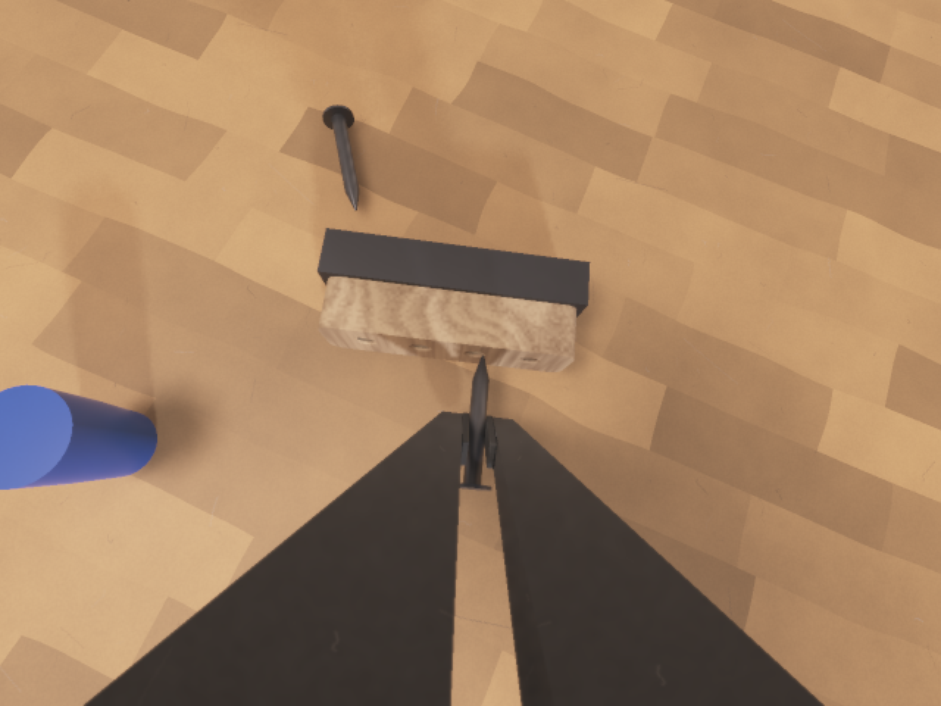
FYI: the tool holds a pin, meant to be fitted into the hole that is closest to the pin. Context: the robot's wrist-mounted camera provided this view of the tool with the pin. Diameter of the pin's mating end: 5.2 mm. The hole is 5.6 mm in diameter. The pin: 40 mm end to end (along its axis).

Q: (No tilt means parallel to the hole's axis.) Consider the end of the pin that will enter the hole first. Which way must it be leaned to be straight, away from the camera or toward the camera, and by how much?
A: Toward the camera, 5°

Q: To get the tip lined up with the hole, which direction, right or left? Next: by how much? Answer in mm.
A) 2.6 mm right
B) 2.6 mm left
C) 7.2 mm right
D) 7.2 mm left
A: B

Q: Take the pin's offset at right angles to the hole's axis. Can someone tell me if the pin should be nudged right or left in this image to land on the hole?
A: It should be nudged left.

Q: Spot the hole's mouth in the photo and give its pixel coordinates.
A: (474,354)

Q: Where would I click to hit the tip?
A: (483,355)

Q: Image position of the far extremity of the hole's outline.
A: (474,356)

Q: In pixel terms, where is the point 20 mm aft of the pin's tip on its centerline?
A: (477,419)

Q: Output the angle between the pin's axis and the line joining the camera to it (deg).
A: 70°

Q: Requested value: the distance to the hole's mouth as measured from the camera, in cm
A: 13.8 cm

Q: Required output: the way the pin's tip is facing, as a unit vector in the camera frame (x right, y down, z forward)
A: [0.09, -0.94, 0.34]

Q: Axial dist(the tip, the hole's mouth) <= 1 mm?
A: yes

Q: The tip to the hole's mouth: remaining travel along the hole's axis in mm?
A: 0.2 mm

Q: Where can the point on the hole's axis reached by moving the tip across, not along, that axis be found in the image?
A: (474,354)

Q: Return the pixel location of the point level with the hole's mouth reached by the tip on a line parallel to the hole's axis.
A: (483,355)
